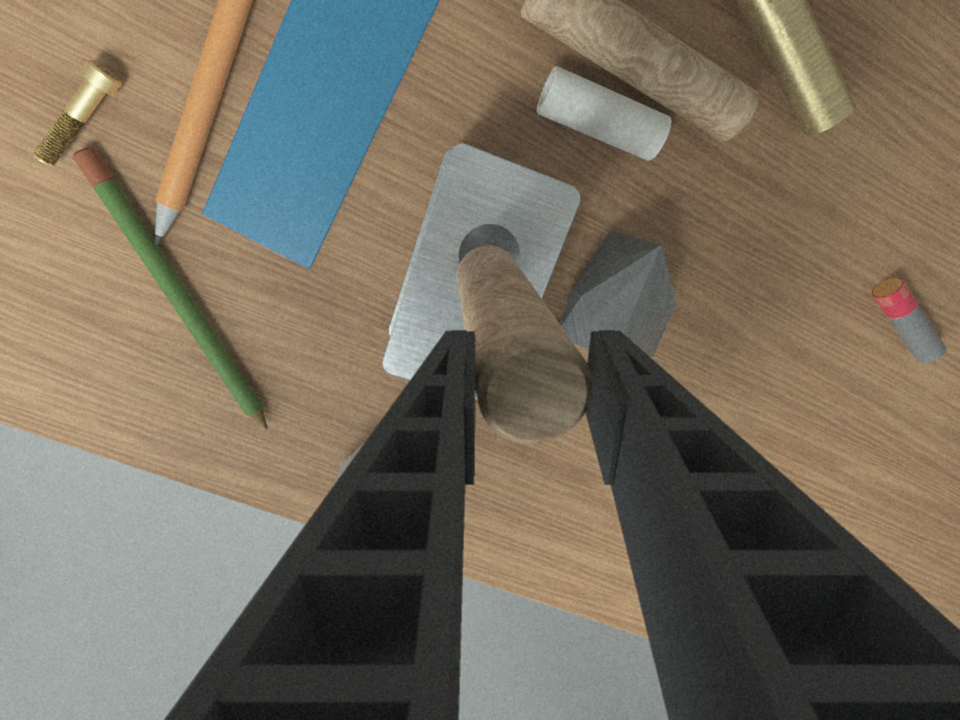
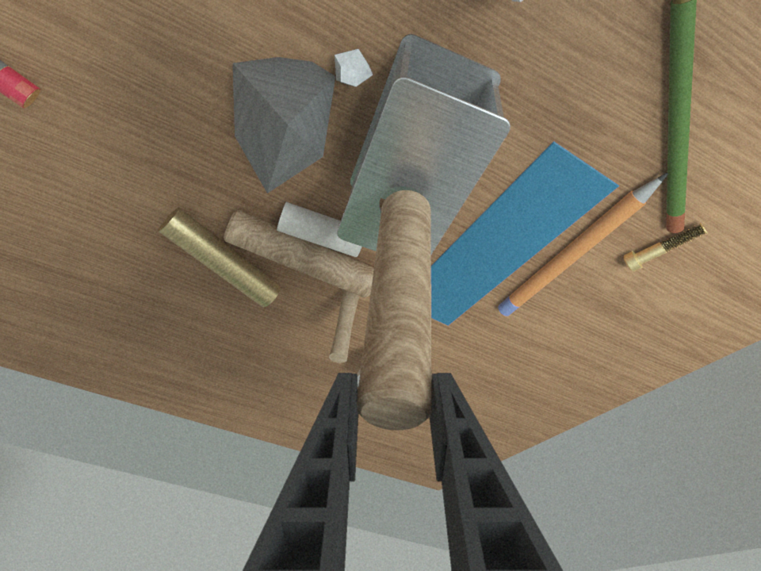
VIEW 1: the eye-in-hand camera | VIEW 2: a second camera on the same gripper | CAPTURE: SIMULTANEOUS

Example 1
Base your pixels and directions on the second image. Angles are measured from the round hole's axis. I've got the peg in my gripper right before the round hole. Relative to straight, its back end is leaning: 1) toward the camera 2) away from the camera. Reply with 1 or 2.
1
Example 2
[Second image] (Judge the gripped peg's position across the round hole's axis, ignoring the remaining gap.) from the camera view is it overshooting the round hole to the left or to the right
to the right
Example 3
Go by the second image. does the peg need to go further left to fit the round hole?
yes
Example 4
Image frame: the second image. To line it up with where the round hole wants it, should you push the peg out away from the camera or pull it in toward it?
Push out
